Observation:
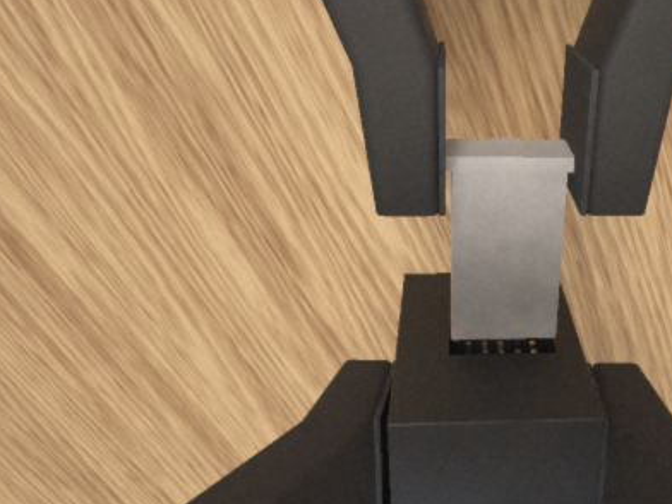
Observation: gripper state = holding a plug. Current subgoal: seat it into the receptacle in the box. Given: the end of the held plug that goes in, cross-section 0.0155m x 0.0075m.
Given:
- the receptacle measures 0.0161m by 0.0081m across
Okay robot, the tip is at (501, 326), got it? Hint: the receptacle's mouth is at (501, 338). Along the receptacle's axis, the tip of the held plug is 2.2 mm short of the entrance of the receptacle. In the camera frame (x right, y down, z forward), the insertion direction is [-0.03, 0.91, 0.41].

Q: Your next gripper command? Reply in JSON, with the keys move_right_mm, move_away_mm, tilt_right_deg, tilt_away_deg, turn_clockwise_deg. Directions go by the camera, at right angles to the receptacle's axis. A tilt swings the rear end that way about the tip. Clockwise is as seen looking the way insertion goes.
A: {"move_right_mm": 0.0, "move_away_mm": 0.0, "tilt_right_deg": 0, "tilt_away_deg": 0, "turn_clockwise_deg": 0}
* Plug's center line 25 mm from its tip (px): (507, 172)
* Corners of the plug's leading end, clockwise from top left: (450, 314), (548, 313), (555, 339), (451, 341)
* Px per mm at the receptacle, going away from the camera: 3.5
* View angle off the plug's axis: 58°
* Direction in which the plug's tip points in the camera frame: [-0.03, 0.91, 0.41]
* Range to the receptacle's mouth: 10.9 cm
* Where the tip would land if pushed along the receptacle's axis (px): (501, 338)
